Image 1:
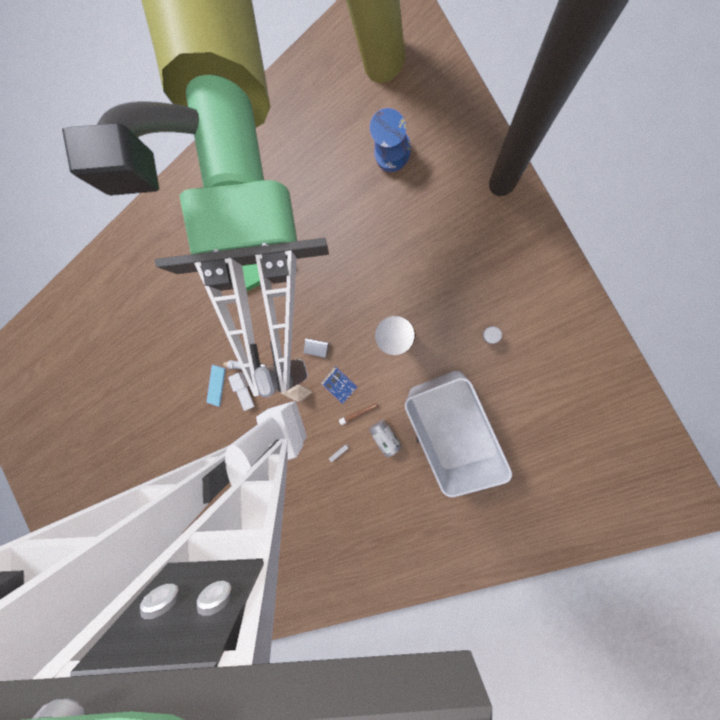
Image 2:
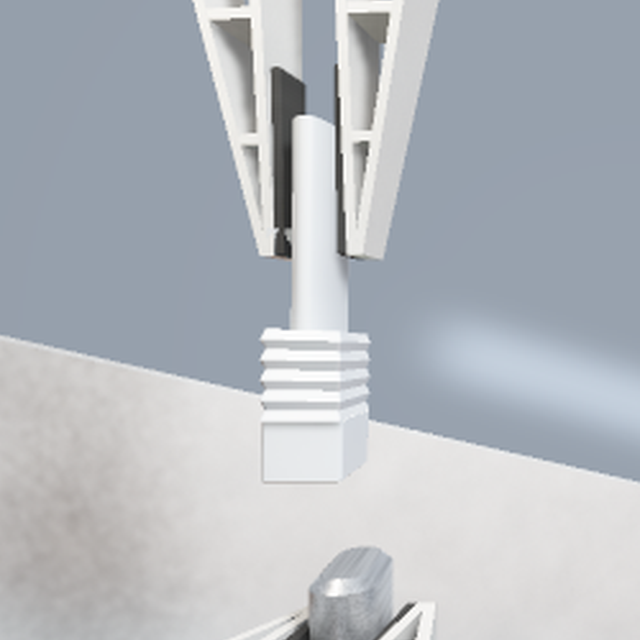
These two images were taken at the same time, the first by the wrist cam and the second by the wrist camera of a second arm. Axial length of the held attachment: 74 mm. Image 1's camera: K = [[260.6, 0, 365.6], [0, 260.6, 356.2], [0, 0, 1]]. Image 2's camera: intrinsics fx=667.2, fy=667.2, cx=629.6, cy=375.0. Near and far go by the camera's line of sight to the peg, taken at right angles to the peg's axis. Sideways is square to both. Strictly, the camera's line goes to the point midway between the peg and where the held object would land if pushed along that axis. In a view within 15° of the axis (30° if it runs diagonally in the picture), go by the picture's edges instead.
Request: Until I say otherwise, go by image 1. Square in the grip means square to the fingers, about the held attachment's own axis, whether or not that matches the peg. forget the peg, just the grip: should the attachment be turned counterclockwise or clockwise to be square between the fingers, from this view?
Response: clockwise

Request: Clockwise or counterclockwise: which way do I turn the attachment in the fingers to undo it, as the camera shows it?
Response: clockwise

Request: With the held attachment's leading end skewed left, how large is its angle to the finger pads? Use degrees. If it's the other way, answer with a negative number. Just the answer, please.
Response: -1

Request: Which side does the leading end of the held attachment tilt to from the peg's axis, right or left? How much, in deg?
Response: 1° right

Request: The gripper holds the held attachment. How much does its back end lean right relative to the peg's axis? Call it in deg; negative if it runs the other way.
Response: -1

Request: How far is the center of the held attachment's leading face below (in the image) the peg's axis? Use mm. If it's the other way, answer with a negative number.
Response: 26

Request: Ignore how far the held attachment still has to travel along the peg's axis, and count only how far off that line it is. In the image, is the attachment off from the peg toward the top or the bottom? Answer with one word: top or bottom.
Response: bottom
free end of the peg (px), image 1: x=262, y=382
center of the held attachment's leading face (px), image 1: x=290, y=422
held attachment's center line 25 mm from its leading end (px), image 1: x=279, y=434
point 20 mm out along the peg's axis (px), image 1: x=251, y=386
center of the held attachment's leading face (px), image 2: x=319, y=470
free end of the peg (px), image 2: x=353, y=561
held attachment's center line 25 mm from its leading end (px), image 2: x=320, y=358
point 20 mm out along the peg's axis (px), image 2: x=351, y=451
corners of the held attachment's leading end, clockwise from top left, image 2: x=259, y=482, x=299, y=461, x=368, y=461, x=341, y=482
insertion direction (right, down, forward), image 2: [0.00, 1.00, 0.05]
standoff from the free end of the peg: 11 mm
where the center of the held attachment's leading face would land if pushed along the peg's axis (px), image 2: x=320, y=519
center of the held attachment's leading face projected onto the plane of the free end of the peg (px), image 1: x=294, y=418
